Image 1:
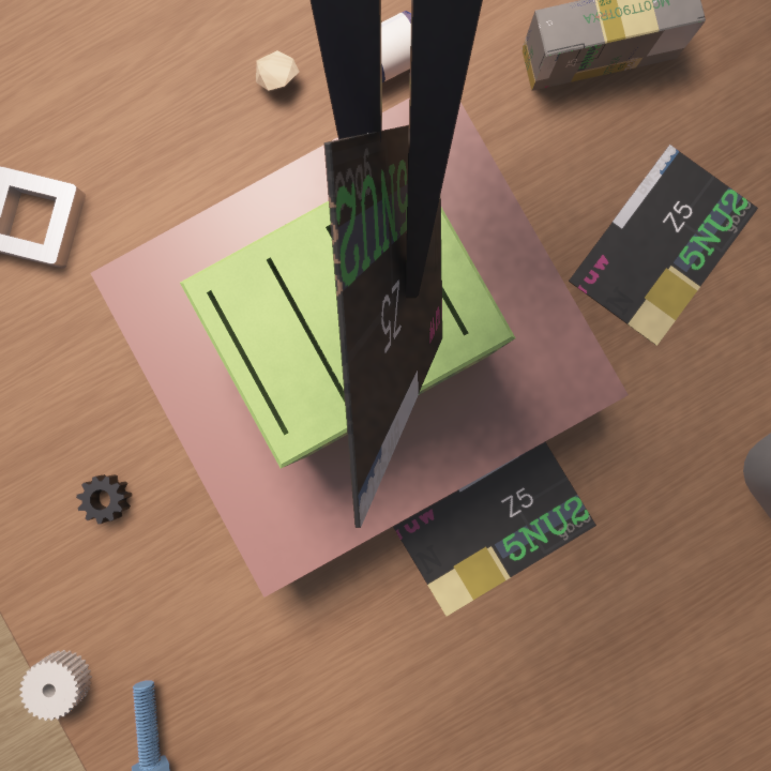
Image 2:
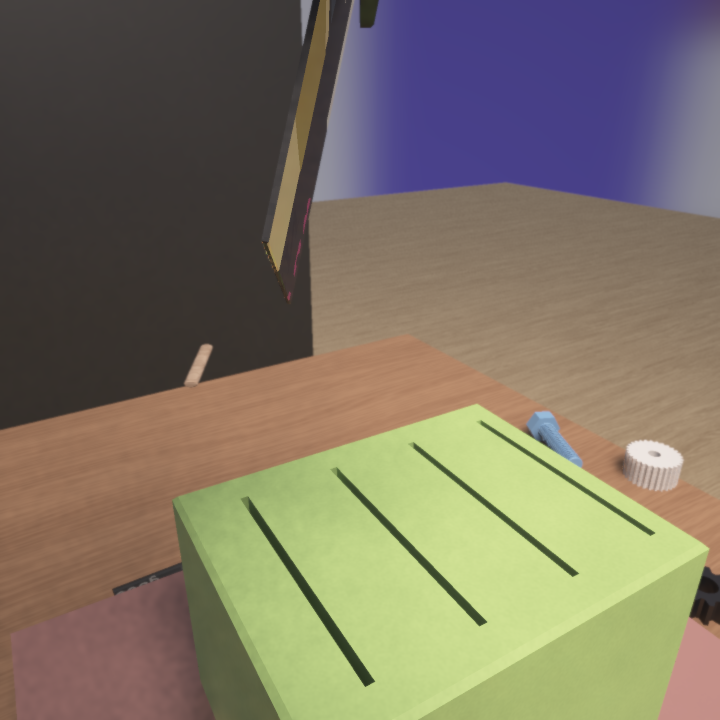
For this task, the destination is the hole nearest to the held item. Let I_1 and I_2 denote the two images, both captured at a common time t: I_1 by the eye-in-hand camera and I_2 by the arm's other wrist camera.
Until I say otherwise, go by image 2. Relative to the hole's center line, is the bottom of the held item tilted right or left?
Left
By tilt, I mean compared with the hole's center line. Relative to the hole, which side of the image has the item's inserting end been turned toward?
Left
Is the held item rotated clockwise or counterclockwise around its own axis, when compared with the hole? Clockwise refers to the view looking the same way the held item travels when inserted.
Clockwise
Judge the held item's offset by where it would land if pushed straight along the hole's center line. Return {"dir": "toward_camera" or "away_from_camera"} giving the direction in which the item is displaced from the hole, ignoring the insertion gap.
{"dir": "away_from_camera"}
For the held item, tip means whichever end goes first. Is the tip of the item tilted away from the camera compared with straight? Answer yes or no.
no
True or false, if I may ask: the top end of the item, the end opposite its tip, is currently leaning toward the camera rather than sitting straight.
False
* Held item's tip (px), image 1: (439, 235)
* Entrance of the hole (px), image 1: (426, 263)
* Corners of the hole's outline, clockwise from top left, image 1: (385, 195), (390, 193), (468, 331), (463, 334)
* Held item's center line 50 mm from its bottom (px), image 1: (399, 288)
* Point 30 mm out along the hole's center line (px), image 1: (431, 238)
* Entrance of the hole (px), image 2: (295, 573)
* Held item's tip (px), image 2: (279, 281)
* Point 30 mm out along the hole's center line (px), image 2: (287, 438)
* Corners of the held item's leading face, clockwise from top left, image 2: (262, 244), (269, 246), (290, 303), (286, 302)
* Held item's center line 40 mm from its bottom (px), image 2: (329, 46)
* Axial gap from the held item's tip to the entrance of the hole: 55.6 mm
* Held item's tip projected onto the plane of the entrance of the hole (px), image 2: (295, 550)
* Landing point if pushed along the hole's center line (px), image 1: (427, 282)
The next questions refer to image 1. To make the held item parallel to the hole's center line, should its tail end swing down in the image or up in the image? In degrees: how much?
Up, 26°
